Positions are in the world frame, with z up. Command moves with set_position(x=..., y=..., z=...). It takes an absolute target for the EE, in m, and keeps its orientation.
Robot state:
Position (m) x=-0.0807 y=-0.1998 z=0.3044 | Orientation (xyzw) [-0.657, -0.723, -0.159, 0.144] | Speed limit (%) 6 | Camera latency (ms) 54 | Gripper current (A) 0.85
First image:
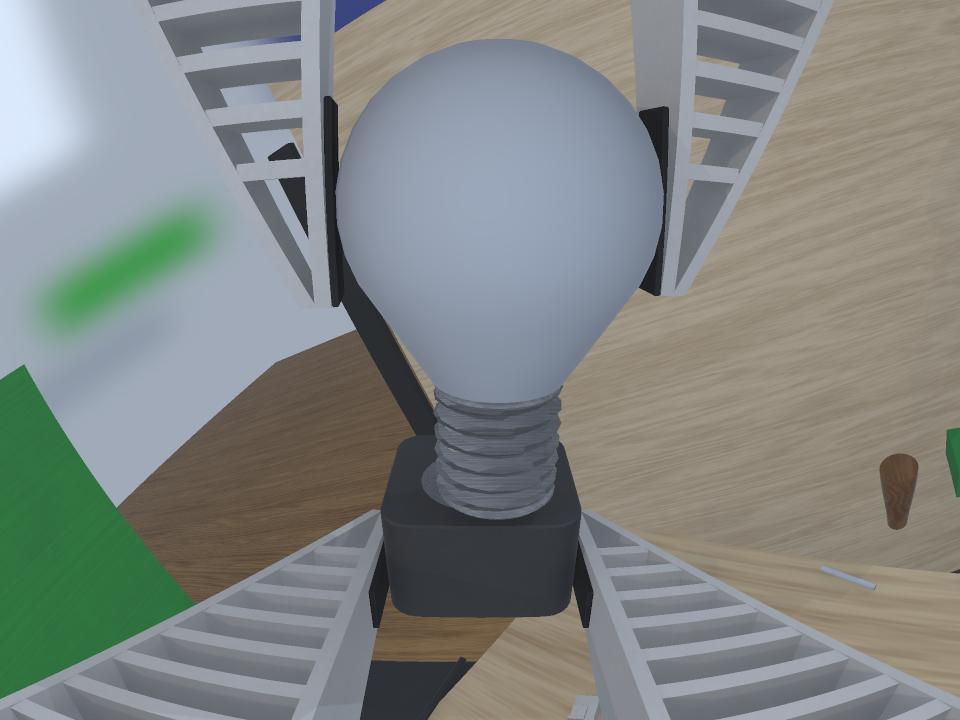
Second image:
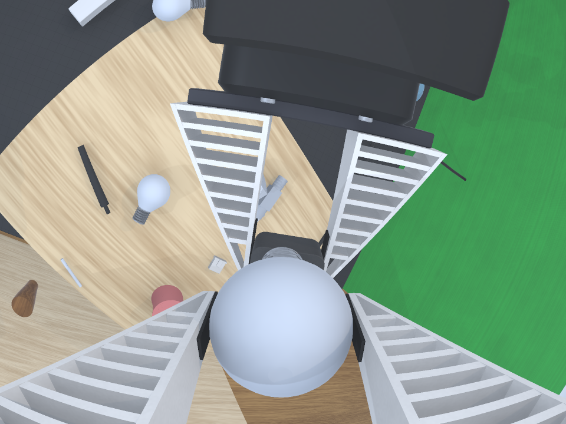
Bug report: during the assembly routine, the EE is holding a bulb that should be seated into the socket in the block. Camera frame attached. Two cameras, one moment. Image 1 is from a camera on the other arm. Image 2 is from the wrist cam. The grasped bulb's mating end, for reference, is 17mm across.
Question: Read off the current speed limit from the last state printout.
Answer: 6%

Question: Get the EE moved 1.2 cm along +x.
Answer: set_position(x=-0.0687, y=-0.1998, z=0.3044)
